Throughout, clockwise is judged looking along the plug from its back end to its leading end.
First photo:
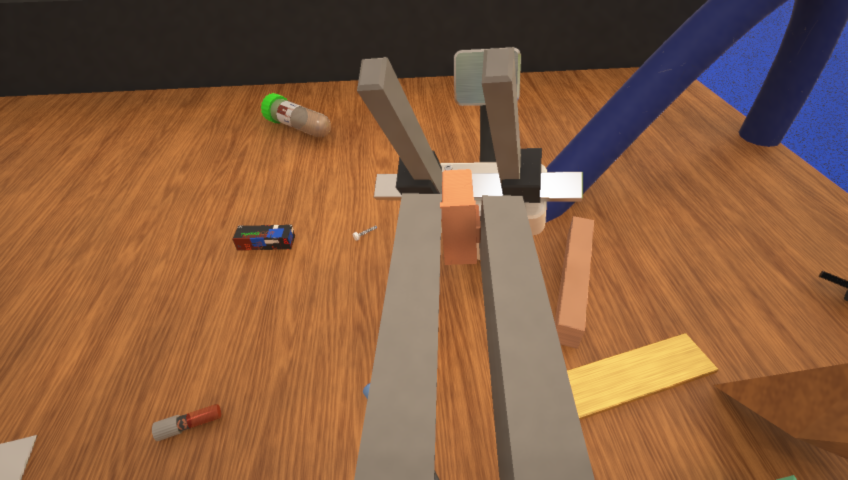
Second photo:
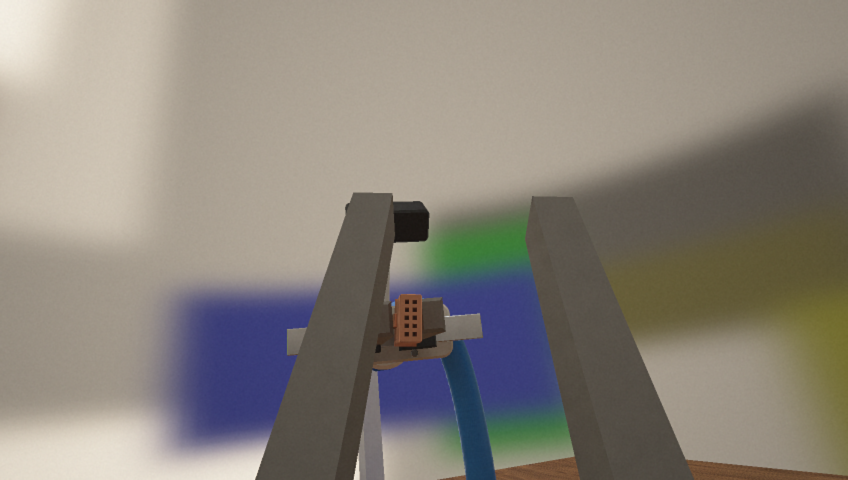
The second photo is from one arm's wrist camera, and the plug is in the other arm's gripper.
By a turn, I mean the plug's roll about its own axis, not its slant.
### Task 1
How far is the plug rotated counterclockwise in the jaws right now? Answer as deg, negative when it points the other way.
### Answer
5
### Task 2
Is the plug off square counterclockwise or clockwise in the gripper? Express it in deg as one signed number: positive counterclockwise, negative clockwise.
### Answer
5
